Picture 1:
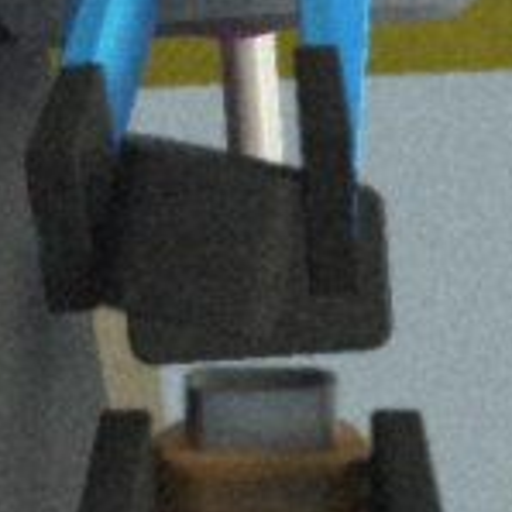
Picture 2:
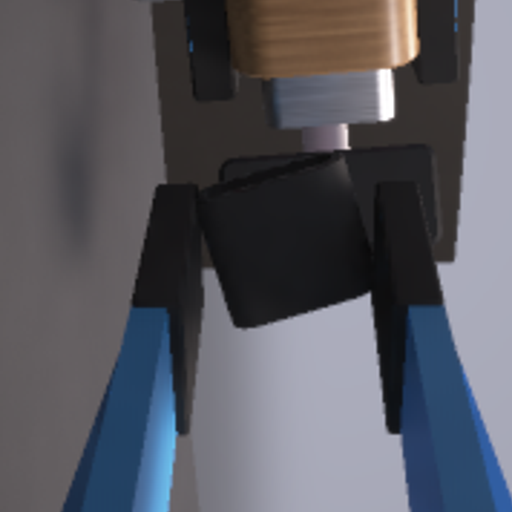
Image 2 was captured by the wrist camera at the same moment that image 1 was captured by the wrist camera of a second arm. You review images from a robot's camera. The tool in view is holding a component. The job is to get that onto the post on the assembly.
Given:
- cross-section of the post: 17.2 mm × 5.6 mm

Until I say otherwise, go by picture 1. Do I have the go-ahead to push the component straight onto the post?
Not yet. Tilt the component's back end 12.5 degrees left and 10.0 degrees to the near side, pivoting on its leading end. Twist it 3.1 degrees counterclockwise, as seen from its back end. Shift the component 8.7 mm right and 4.7 mm to the near side. Then guide it straight on.
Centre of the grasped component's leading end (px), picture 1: x=181, y=314
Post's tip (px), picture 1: x=261, y=378
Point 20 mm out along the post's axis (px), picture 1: x=261, y=209
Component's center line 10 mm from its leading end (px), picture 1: x=199, y=228
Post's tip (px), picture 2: x=329, y=117
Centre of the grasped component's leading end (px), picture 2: x=266, y=175
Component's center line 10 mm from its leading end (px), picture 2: x=288, y=245
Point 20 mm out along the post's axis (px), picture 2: x=339, y=251
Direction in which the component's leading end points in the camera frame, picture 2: [-0.29, -0.94, -0.16]
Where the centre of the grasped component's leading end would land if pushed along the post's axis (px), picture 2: x=262, y=134
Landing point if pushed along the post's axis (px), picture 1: x=182, y=359
